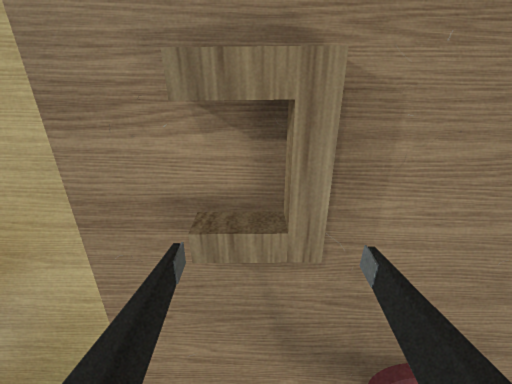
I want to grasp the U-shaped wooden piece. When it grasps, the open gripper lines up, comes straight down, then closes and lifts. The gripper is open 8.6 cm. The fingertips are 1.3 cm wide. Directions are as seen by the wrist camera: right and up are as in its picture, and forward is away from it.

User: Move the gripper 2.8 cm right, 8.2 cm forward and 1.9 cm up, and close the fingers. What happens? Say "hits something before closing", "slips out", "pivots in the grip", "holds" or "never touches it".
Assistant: holds

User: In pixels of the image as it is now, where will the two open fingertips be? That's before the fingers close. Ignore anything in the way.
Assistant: (248, 204) and (354, 206)

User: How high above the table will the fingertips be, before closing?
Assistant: 1.3 cm

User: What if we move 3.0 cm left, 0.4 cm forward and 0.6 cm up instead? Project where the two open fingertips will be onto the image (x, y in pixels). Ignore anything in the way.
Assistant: (127, 239) and (299, 242)

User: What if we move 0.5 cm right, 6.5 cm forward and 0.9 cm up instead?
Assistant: (216, 220) and (332, 222)

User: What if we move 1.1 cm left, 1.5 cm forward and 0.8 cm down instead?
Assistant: (172, 260) and (329, 263)

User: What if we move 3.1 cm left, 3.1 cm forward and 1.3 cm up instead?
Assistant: (147, 219) and (289, 222)

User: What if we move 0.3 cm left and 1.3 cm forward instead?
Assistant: (186, 246) and (346, 249)

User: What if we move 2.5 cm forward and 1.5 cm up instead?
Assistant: (196, 216) and (343, 219)

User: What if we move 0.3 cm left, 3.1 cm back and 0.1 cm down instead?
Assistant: (152, 274) and (388, 278)
